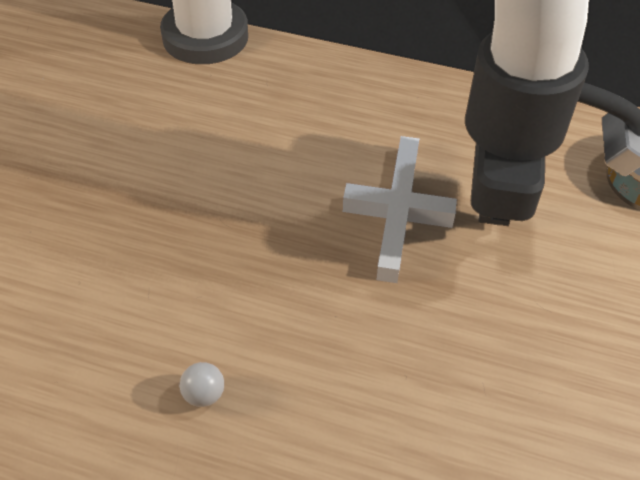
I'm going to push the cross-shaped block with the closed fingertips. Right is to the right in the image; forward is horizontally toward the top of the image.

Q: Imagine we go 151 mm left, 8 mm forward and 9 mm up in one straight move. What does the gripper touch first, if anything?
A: The cross-shaped block
